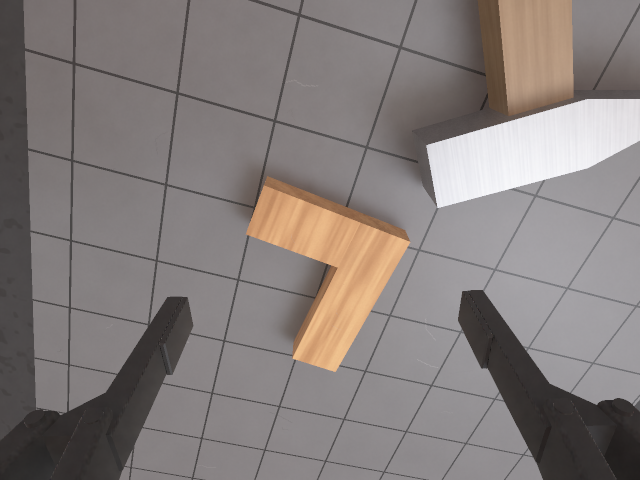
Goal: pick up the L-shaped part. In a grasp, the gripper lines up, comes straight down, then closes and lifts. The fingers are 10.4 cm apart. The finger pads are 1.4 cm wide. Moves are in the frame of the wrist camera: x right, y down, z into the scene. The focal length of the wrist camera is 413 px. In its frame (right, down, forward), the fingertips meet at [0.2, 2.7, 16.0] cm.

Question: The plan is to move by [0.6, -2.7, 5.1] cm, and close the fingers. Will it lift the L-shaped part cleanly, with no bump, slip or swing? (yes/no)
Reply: yes

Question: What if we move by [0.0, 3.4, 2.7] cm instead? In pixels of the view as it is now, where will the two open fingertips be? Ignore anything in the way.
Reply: [209, 376] and [439, 372]

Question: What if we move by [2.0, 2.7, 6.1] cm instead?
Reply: [264, 341] and [459, 337]
